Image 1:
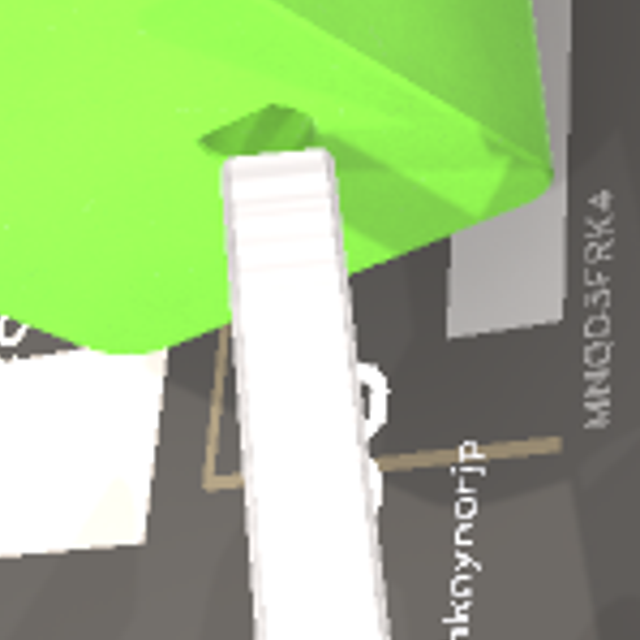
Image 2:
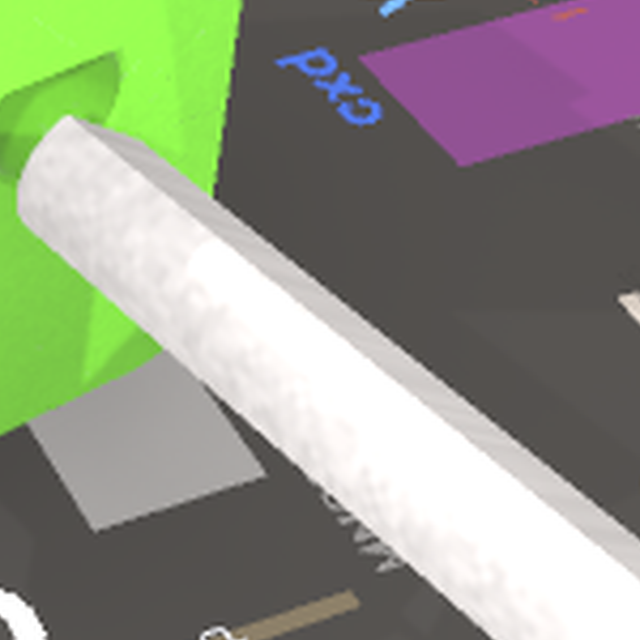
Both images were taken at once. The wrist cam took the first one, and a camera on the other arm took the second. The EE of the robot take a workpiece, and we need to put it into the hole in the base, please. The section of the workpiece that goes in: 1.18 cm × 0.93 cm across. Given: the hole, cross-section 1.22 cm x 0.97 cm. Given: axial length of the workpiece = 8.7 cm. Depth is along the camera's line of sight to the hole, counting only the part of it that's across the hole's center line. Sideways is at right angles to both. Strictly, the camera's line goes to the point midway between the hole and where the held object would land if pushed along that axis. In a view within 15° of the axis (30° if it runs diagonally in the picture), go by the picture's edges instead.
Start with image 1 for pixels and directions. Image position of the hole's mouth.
(257, 135)
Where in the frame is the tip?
(277, 169)
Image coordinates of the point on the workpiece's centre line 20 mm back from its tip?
(295, 350)
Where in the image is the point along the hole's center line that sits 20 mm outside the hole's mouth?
(263, 318)
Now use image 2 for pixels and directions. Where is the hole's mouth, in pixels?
(57, 113)
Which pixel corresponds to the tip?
(79, 165)
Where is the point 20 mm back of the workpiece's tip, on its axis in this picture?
(273, 327)
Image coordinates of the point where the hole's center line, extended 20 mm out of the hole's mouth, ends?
(235, 277)
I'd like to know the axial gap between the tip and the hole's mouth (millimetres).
2.9 mm
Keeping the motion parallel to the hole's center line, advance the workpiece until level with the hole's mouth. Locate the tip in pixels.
(56, 143)
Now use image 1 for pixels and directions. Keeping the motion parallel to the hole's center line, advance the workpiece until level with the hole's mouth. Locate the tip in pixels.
(276, 144)
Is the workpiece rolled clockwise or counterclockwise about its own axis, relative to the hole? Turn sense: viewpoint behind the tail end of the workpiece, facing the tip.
Clockwise
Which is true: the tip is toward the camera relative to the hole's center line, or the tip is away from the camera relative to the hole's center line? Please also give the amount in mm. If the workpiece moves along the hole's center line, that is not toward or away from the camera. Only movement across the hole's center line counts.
Away, 2.2 mm
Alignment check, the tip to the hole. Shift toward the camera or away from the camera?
Toward
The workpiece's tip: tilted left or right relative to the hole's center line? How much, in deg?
Left, 3 degrees
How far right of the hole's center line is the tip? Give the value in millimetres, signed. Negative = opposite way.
1.9
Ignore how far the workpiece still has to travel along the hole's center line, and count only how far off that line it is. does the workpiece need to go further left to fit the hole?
yes
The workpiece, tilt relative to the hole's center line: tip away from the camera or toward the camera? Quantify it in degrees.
Away, 2 degrees
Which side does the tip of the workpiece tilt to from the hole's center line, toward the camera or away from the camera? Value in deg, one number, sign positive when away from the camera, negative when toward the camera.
2
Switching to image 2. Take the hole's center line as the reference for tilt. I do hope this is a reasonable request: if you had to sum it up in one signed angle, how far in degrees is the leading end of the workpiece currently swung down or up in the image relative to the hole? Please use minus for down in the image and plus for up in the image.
-3°
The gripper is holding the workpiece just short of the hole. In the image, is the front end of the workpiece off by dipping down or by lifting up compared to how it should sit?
down
